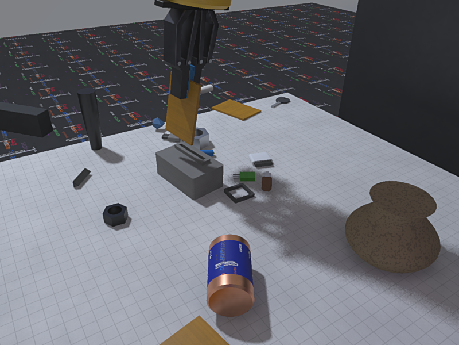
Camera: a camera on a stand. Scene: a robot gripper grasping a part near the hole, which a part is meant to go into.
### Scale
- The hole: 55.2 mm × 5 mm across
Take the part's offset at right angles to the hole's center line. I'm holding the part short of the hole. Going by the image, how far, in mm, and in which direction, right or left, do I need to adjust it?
16.4 mm, right

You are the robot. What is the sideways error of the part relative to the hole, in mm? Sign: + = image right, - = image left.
-16.4 mm

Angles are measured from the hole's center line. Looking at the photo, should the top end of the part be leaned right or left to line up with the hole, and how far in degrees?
Left, 9°

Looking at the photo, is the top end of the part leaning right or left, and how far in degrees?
Right, 9°

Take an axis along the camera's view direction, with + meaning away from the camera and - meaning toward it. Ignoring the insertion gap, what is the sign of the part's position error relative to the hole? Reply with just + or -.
-

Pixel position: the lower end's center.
(178, 137)

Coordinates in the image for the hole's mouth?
(191, 151)

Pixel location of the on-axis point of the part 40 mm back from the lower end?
(182, 108)

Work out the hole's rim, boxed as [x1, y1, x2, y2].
[178, 143, 205, 159]

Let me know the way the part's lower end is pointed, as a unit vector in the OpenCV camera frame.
[-0.16, 0.86, 0.48]

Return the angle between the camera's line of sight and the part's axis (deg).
65 degrees

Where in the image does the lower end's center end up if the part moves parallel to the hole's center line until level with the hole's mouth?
(179, 155)

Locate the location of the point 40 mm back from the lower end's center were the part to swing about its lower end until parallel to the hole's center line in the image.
(177, 108)
